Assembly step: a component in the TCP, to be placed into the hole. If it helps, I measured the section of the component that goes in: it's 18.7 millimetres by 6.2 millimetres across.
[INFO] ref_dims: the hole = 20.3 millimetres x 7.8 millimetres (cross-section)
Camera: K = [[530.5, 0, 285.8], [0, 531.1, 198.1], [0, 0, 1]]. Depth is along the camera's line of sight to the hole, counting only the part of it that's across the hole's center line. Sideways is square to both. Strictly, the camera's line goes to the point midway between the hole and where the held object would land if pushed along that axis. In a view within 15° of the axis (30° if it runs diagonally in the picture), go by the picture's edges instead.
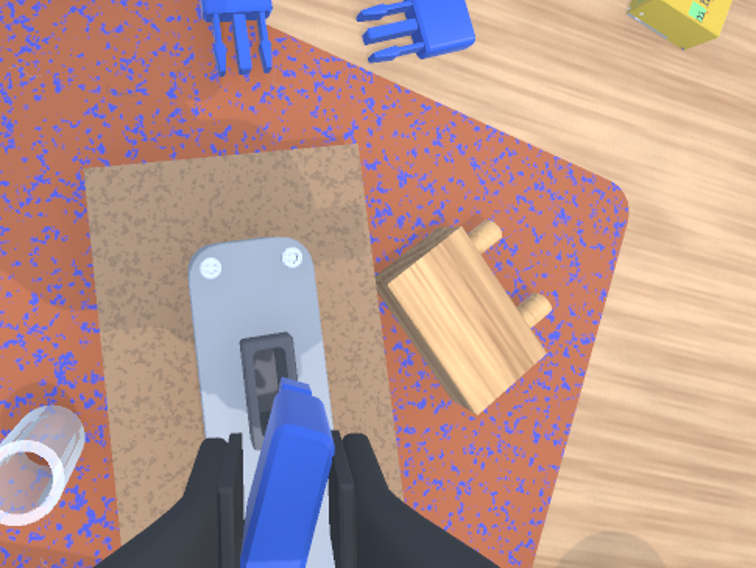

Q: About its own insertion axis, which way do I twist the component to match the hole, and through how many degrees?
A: Counterclockwise, through 22 degrees.

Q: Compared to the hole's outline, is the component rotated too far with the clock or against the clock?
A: with

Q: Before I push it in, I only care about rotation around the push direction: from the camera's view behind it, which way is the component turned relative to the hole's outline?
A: Clockwise

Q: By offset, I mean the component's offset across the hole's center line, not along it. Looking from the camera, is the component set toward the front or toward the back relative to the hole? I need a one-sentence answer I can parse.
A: It is set toward the back.

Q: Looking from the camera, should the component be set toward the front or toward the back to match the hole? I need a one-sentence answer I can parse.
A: It should be set toward the front.

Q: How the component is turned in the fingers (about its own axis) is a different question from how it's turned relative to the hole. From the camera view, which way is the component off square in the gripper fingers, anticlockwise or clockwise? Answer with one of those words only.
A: clockwise

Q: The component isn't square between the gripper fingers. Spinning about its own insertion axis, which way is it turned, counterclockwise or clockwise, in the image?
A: clockwise

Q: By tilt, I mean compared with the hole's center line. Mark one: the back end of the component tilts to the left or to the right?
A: left

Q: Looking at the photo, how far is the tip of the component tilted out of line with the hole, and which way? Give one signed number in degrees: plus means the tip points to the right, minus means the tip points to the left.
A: 9°
